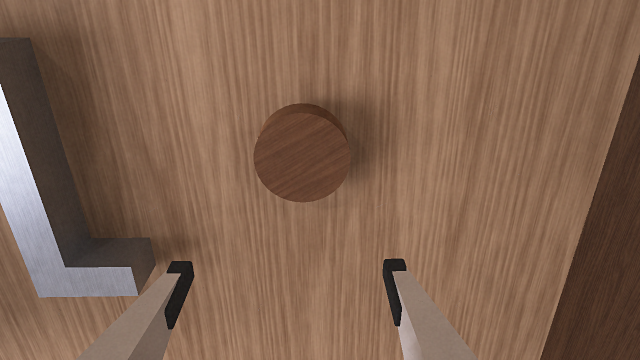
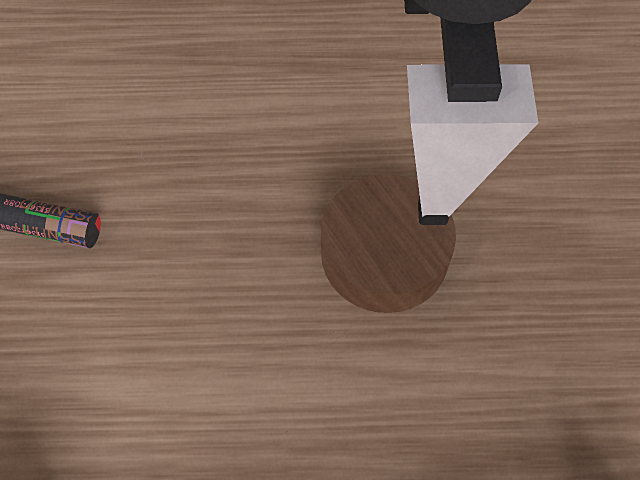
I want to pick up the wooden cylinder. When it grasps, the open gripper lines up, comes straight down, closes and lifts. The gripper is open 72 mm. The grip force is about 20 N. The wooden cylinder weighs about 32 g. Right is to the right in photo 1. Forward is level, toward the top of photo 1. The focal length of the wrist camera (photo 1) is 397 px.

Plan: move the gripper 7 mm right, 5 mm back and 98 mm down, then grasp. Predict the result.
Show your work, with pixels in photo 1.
Open fingertips: (250, 172) and (368, 171)
Their height above the table: 18 mm
Way in: clear.
The fingers overlap it by 3 mm from their tips.
Width at the pads: 54 mm
Once gripped, the pads press on it about 15° from head-on.
Weight: about 32 g
Center of mass: (302, 153), 9 mm horizontally from the middle of where it's gripped
The pads can hold that.
Answer: It's held firmly, and lifts cleanly.
